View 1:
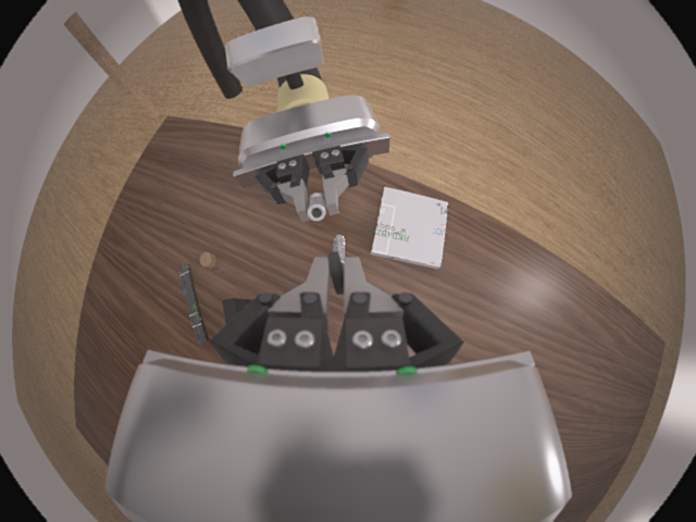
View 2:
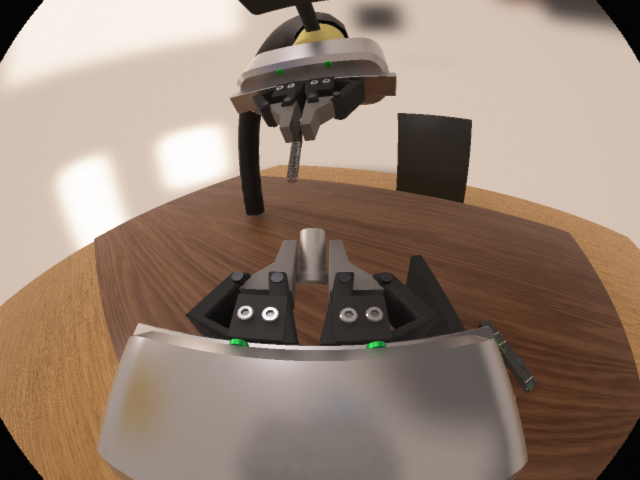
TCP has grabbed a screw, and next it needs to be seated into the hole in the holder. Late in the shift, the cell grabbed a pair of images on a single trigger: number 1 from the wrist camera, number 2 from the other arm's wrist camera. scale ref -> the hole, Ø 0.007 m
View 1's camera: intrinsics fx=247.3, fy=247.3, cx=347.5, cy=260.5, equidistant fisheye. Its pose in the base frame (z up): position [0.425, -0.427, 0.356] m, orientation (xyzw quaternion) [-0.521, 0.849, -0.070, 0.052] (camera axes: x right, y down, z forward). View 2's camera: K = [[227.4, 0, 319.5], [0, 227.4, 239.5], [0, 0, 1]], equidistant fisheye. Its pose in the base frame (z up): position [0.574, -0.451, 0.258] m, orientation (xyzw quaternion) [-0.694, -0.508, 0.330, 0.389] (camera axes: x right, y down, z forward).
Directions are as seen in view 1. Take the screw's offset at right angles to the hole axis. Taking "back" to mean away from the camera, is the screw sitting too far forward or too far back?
too far back
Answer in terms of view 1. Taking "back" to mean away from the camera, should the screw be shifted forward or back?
forward
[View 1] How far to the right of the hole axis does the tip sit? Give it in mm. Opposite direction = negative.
12.8
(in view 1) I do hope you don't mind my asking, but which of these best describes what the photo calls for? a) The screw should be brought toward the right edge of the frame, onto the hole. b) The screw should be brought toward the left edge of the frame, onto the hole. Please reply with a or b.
b
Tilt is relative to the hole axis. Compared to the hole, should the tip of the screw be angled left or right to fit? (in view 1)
Left.
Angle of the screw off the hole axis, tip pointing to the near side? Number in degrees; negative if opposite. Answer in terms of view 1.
0
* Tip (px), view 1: [338, 239]
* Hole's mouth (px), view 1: [316, 213]
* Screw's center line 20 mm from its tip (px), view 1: [338, 259]
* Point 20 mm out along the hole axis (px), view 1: [315, 225]
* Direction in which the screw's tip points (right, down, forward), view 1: [-0.01, -0.53, 0.85]
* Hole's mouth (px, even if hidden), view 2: [312, 231]
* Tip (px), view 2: [291, 180]
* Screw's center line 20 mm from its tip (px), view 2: [295, 150]
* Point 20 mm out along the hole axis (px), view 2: [313, 190]
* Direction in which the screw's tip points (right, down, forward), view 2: [-0.06, 0.97, -0.22]
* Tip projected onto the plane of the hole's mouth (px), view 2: [289, 235]
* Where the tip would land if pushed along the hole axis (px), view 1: [336, 218]
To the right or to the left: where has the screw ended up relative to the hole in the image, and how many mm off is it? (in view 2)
To the left, 10.9 mm
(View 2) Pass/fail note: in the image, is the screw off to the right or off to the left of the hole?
Off to the left
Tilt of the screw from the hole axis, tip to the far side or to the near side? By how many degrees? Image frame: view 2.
1° to the far side
